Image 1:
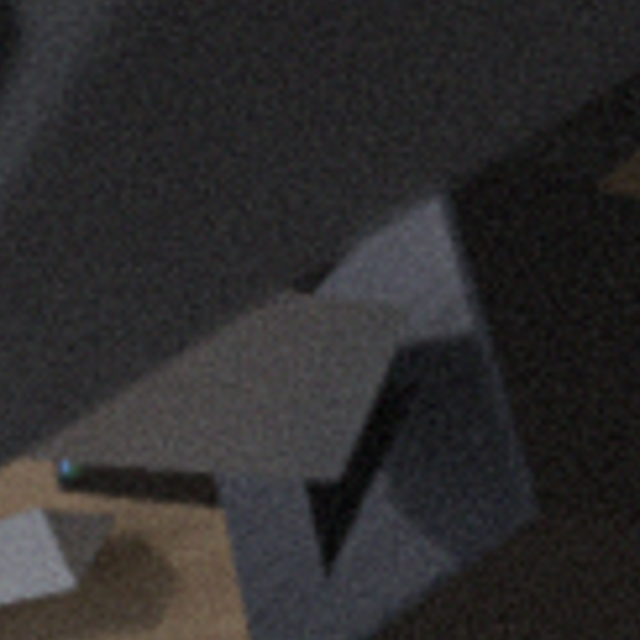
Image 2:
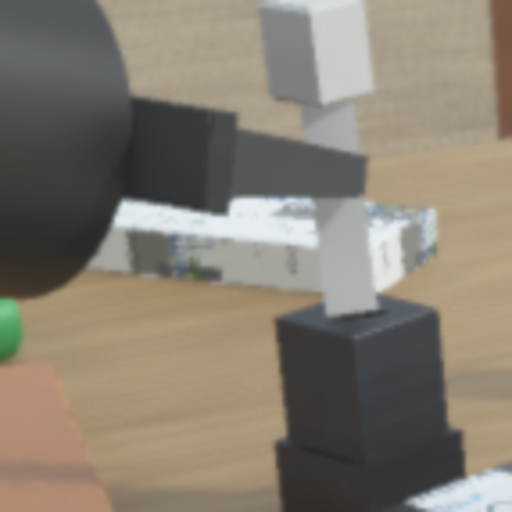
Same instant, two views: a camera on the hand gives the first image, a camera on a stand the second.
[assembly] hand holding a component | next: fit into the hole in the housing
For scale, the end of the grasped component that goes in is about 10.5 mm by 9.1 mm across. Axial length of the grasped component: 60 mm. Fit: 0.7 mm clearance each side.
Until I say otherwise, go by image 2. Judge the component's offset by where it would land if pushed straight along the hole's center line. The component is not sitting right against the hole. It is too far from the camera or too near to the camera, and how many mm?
Too near to the camera, by 4.7 mm.

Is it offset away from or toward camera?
Toward

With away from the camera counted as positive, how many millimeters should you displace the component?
4.7 mm

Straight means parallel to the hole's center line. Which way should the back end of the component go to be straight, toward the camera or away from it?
Toward the camera, by 2°.

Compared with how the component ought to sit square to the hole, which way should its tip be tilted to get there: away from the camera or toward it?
Away from the camera

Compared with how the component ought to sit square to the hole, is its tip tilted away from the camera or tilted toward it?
Toward it

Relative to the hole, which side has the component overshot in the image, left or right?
Left

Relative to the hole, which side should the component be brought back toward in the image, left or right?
Right
